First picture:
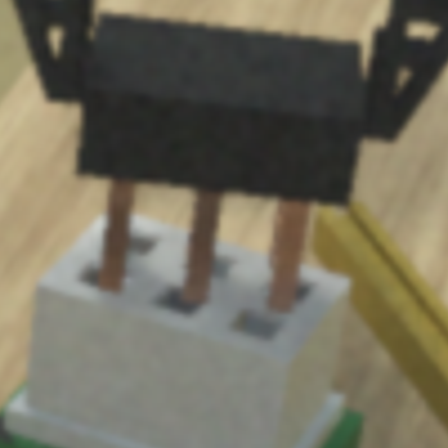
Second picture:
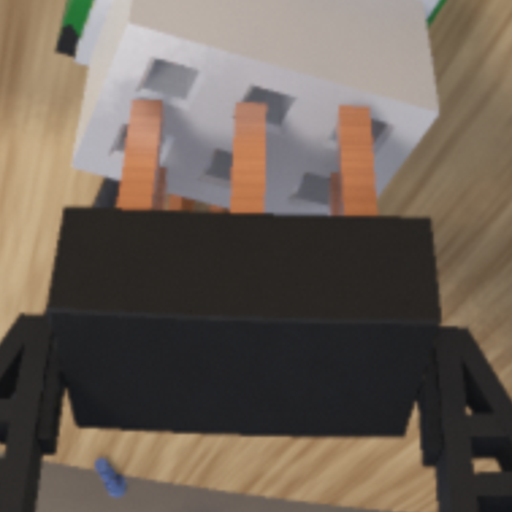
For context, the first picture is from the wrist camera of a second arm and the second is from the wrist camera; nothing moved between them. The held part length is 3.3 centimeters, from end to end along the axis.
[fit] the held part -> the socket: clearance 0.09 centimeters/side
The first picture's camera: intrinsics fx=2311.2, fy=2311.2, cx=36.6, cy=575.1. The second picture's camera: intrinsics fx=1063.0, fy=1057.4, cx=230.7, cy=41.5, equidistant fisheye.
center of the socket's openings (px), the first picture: (195, 281)
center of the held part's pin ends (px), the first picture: (196, 274)
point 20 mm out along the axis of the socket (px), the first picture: (213, 156)
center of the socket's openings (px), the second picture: (249, 142)
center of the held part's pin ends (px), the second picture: (249, 147)
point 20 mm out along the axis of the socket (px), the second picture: (244, 276)
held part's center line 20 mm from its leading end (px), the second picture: (245, 283)
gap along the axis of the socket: 0.0011 m
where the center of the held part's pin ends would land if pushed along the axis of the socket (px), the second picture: (249, 141)
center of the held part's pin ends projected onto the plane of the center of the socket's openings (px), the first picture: (195, 281)
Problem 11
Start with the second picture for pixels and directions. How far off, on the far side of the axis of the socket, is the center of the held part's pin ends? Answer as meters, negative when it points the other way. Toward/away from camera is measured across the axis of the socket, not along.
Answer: -0.0002
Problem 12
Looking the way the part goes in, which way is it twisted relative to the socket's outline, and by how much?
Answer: Counterclockwise, 20°
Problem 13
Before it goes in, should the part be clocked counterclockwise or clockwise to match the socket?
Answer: clockwise
